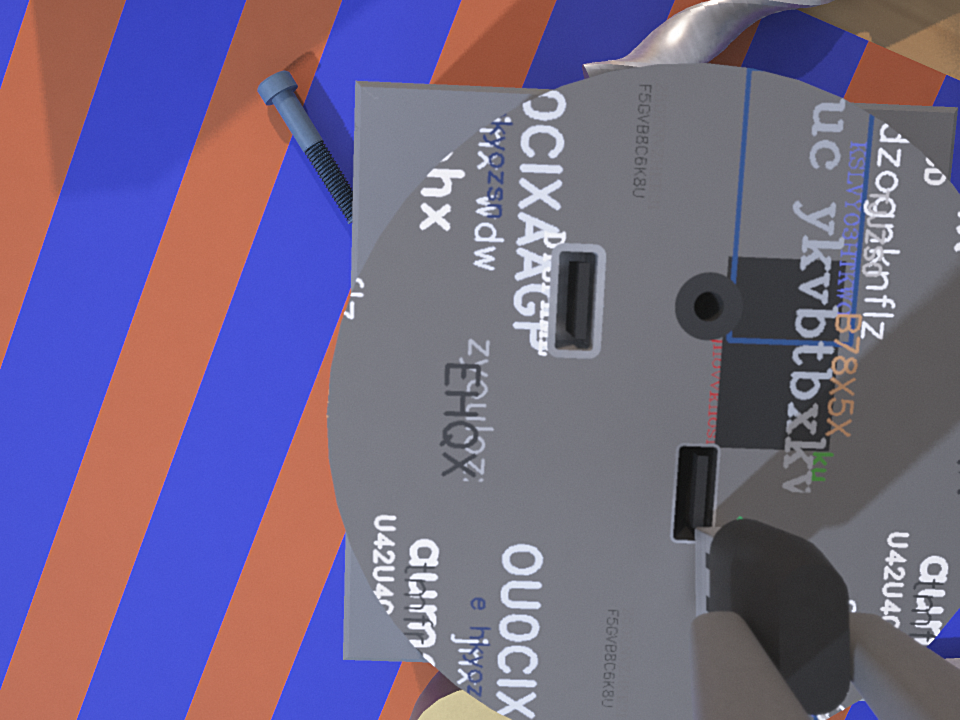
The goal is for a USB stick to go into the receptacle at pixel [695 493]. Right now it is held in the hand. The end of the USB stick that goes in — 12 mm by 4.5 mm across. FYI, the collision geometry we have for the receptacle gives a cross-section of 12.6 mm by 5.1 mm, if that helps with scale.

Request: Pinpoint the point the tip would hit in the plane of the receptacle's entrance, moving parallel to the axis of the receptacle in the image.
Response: (709, 570)
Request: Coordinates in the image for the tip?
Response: (712, 573)
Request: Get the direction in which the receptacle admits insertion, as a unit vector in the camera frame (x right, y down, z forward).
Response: [-0.02, -0.13, 0.99]
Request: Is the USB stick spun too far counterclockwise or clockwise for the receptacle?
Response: Counterclockwise
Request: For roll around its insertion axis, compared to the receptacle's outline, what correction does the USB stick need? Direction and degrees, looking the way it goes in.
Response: Clockwise 2°
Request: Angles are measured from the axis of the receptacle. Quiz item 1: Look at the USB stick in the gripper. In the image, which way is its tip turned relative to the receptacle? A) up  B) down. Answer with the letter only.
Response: B
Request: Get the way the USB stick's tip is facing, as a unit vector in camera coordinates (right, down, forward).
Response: [-0.05, 0.04, 1.00]
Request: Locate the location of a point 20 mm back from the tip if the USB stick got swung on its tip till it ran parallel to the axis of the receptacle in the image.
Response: (763, 641)
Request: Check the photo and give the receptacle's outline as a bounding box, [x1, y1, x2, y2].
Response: [672, 445, 718, 541]
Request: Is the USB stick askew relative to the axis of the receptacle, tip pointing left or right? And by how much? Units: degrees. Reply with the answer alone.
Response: left, 2°
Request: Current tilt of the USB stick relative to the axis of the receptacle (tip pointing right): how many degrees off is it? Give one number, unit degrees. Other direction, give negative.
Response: -2
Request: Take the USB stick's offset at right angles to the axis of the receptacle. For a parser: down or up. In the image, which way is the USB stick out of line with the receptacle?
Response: down
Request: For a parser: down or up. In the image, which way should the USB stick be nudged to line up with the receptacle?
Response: up
